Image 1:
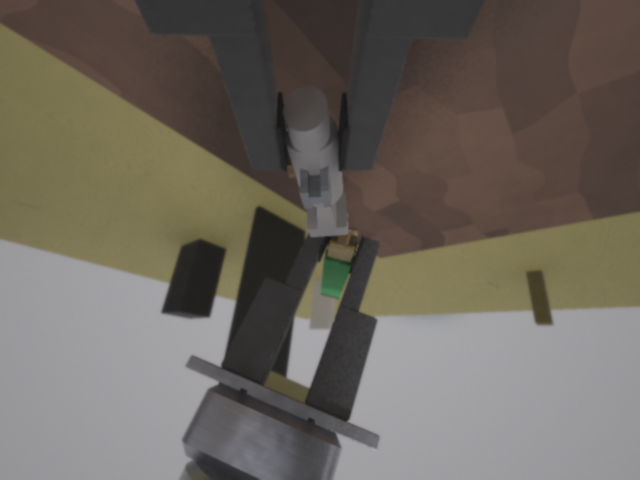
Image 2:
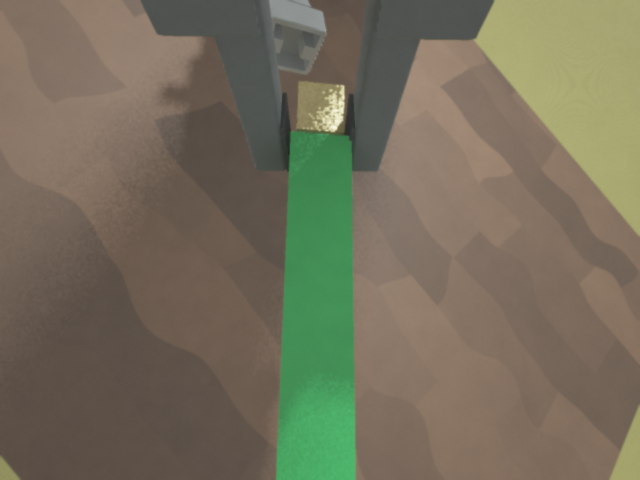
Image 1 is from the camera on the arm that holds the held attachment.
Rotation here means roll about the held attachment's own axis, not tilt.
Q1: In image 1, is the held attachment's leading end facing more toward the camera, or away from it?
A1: Away
